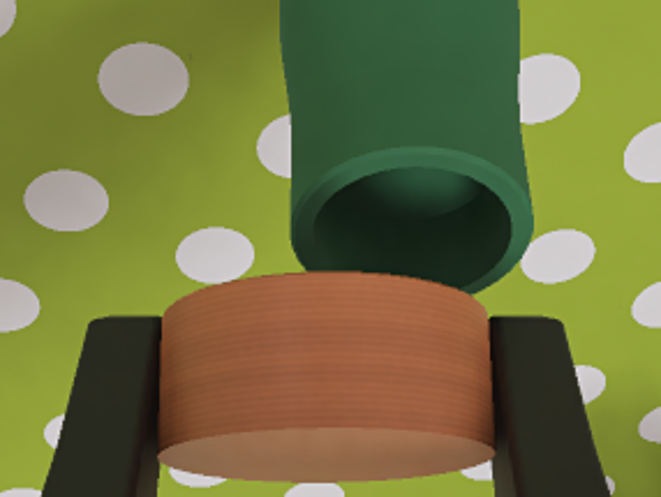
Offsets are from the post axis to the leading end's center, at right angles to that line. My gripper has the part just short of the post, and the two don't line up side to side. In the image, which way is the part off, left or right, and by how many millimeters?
Left, 8 mm

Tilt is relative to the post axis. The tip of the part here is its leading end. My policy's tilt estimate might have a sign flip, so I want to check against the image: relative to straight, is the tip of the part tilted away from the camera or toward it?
The tip is tilted toward the camera.
